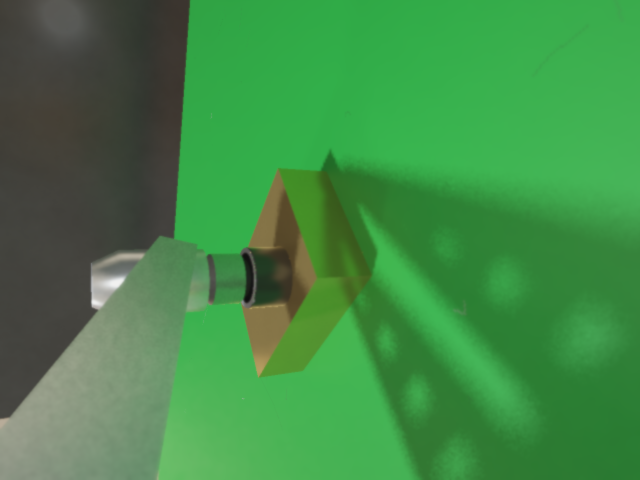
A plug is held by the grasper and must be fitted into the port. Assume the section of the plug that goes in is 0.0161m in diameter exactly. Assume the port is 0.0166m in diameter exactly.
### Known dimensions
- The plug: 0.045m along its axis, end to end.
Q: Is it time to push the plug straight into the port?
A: Yes. It's lined up and straight, so slide it straight in.
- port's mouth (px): (245, 277)
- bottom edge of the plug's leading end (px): (245, 295)
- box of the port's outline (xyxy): [238, 252, 254, 303]
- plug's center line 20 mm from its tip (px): (182, 280)
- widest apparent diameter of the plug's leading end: 35 px
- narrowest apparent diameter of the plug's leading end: 11 px
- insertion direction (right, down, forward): [0.89, -0.01, 0.45]
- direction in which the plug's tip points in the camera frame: [0.89, -0.01, 0.45]
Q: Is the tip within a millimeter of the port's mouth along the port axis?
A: yes
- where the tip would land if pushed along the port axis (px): (245, 277)
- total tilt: 0°
